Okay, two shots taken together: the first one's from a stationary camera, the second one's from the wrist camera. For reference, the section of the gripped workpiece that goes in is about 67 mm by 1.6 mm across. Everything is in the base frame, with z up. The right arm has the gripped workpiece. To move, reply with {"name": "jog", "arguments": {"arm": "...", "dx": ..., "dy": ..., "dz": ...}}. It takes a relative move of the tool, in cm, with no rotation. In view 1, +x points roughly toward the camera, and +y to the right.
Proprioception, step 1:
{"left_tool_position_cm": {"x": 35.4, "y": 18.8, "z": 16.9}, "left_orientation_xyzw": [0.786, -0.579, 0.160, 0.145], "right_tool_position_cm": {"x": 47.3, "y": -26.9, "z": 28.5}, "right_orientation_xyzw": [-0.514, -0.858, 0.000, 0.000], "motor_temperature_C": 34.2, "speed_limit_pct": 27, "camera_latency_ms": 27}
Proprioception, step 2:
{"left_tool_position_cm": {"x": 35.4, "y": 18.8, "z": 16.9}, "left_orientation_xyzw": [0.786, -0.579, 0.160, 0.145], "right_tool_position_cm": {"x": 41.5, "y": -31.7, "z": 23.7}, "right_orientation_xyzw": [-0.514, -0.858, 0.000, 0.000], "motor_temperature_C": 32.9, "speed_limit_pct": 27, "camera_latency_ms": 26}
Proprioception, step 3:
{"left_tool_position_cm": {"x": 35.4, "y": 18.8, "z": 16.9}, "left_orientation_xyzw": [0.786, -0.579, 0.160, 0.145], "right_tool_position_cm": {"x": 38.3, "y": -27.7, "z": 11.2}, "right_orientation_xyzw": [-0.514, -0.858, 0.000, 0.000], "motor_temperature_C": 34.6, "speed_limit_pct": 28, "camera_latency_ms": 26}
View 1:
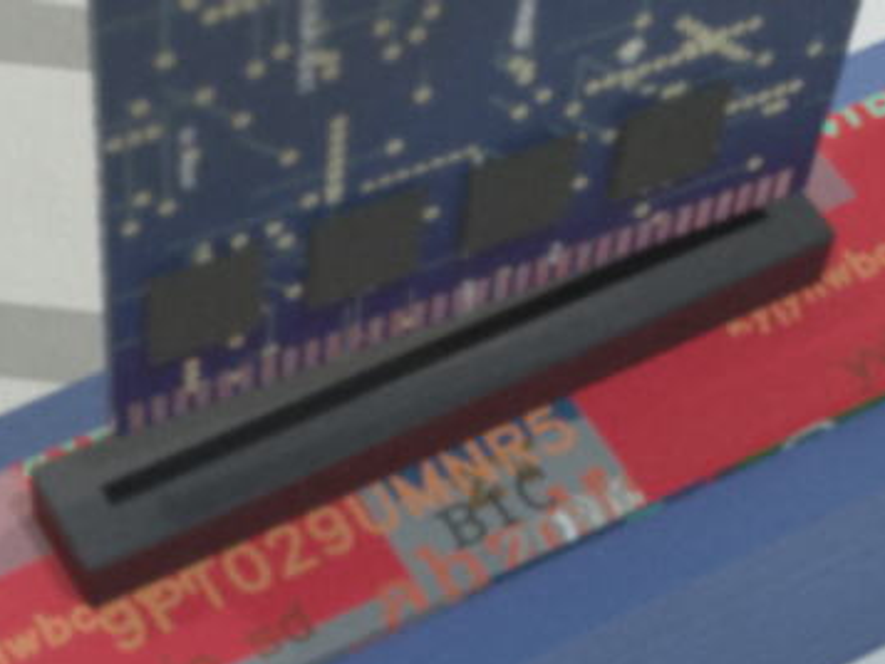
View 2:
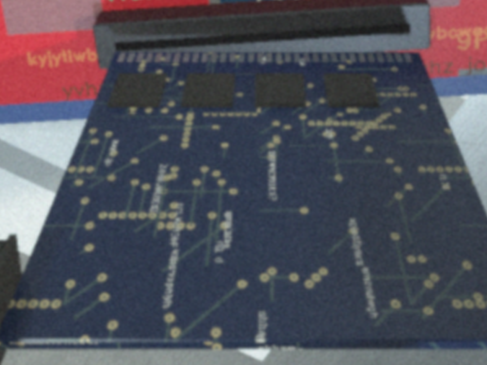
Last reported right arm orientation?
[-0.514, -0.858, 0.000, 0.000]
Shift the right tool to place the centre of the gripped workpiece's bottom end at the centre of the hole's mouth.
{"name": "jog", "arguments": {"arm": "right", "dx": 0.0, "dy": -0.1, "dz": -0.6}}
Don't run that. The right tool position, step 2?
{"x": 41.5, "y": -31.7, "z": 23.7}
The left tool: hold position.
{"name": "jog", "arguments": {"arm": "left", "dx": 0.0, "dy": 0.0, "dz": 0.0}}
